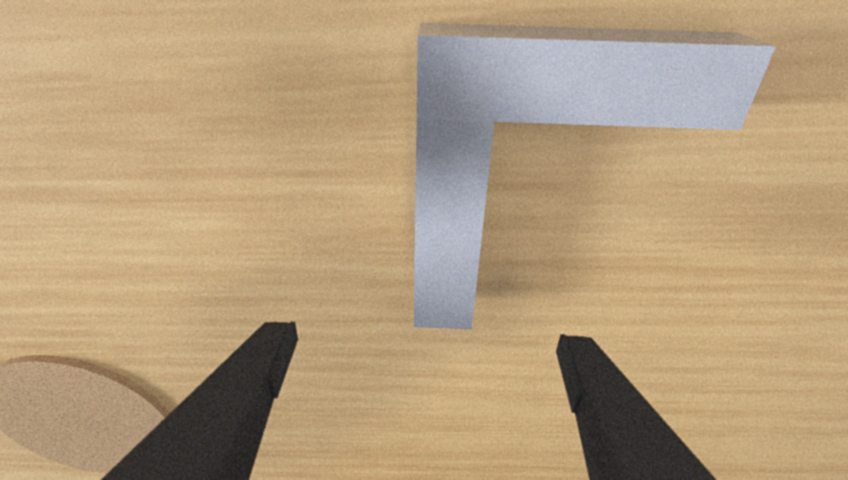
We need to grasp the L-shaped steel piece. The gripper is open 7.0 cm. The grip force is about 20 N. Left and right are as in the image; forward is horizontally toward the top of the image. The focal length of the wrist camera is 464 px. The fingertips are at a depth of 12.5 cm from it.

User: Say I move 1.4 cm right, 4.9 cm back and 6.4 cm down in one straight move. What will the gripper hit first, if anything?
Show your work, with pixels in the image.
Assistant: Path of the gripper's tip: [426, 336] to [462, 310]
Height above the table: 5.4 cm to -1.0 cm
After 7.0 cm, a finger hits the table at [545, 311].
Answer: The table

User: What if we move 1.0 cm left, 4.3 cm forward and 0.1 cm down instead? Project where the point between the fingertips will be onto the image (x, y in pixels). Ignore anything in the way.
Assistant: [382, 191]
